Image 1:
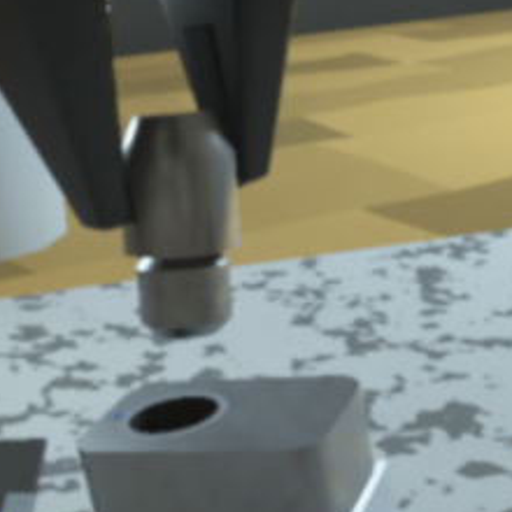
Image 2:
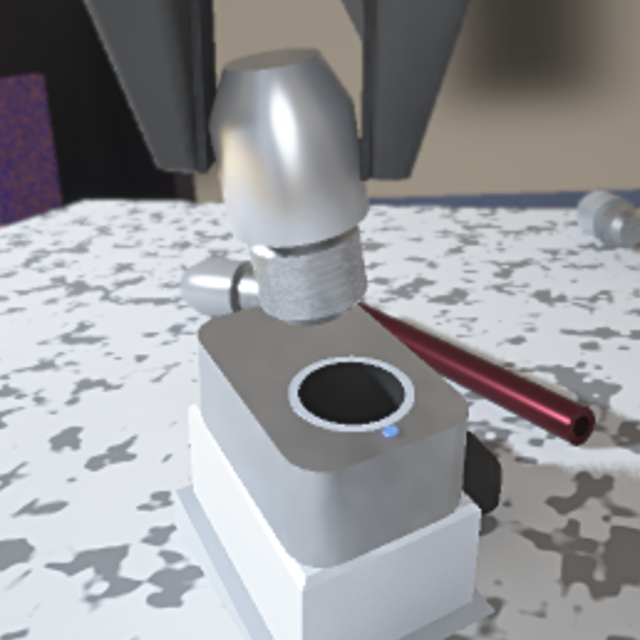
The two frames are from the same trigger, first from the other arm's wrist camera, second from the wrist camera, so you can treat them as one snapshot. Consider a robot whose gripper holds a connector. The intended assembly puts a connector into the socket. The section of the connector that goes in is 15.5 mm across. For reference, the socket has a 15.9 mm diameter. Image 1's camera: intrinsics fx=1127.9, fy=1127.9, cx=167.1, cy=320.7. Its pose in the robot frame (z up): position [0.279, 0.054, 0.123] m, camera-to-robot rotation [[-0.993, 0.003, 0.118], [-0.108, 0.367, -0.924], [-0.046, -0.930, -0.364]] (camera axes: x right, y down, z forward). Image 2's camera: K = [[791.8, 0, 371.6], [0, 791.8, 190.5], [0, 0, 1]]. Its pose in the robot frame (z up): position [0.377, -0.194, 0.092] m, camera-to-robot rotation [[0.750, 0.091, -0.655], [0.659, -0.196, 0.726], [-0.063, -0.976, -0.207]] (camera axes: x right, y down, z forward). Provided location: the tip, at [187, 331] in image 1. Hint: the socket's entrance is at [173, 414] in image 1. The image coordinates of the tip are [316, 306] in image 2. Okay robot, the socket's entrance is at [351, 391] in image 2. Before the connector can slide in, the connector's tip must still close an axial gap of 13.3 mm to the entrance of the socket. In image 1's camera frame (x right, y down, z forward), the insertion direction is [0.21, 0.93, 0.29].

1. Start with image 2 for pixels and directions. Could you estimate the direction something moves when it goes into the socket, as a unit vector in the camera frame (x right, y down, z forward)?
[-0.03, 0.93, 0.36]
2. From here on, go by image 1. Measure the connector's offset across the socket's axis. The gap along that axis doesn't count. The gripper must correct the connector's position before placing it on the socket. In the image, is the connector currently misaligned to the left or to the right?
To the right
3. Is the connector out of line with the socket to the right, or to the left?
right
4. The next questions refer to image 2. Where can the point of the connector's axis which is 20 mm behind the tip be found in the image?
[293, 176]
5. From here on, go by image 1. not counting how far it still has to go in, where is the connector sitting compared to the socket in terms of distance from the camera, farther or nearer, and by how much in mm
farther, 1.5 mm
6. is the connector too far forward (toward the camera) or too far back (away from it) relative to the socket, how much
too far back, 1.5 mm
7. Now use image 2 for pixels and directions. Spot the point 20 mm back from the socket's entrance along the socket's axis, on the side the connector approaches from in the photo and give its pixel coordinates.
[354, 269]
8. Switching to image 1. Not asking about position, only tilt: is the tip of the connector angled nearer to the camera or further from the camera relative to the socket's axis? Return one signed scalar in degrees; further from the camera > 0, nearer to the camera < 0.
-5
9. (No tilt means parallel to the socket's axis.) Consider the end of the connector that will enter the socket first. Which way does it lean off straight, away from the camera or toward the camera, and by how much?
Toward the camera, 5°
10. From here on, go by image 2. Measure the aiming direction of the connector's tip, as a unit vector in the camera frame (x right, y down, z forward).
[0.13, 0.93, 0.35]
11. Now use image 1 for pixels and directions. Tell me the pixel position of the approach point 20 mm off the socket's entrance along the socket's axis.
[148, 303]
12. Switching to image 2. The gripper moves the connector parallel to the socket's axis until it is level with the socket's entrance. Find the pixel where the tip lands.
[316, 385]
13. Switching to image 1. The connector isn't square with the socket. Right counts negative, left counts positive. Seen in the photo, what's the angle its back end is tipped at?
-8°
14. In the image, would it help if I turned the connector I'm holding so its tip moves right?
Yes
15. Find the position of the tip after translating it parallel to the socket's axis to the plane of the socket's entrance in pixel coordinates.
[203, 404]
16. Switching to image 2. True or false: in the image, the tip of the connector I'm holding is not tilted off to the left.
True
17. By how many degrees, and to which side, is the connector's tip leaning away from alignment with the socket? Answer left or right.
9 degrees, right
